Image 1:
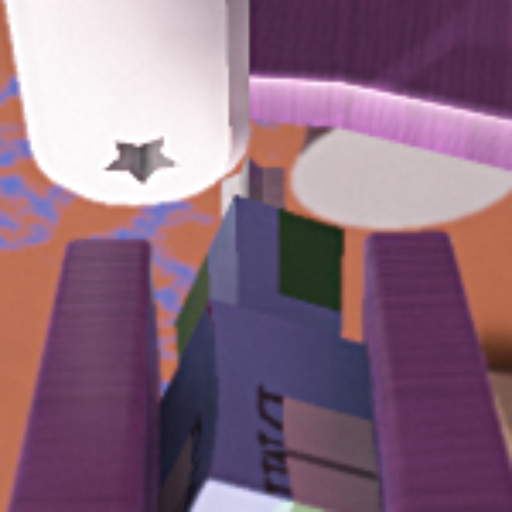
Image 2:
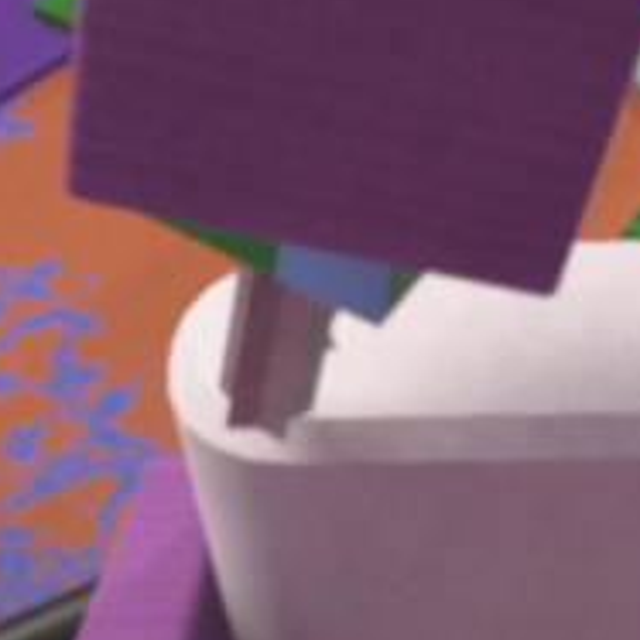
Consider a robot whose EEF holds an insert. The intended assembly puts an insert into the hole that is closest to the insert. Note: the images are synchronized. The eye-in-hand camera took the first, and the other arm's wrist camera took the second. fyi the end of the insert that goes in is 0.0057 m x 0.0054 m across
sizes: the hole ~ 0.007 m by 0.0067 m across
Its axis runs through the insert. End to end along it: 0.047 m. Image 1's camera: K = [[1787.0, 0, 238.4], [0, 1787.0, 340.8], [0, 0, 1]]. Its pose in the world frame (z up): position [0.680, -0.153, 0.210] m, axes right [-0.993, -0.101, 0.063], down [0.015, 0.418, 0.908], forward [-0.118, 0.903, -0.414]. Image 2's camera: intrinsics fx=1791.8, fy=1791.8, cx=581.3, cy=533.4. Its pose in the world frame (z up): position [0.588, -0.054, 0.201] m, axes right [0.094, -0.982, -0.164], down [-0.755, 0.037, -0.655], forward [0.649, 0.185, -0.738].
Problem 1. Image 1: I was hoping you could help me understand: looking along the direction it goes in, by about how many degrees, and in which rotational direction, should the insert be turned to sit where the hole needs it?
22° counterclockwise
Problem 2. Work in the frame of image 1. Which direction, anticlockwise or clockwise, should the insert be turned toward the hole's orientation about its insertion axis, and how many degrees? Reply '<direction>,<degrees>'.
anticlockwise,22
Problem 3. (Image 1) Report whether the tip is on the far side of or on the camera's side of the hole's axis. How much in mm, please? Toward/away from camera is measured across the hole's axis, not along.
Far side, 0.9 mm
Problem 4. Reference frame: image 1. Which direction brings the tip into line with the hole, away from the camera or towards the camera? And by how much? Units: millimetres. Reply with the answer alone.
Towards, 0.9 mm
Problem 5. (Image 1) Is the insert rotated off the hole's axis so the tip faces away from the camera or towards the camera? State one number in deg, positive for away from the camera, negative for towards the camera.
+17
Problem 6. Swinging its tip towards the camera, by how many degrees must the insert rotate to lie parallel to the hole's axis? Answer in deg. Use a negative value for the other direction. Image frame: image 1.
+17
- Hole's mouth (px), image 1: (140, 159)
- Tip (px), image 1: (255, 181)
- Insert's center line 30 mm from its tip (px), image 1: (260, 411)
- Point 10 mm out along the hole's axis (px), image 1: (146, 250)
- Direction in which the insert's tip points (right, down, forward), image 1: [-0.01, -0.65, 0.76]
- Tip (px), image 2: (262, 410)
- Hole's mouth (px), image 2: (297, 328)
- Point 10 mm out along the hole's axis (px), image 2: (274, 202)
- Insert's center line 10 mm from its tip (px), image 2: (289, 277)
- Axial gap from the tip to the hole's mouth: 2.7 mm
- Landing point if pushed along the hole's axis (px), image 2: (268, 443)
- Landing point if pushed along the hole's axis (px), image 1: (253, 157)
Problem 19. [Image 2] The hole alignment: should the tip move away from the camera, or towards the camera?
Away
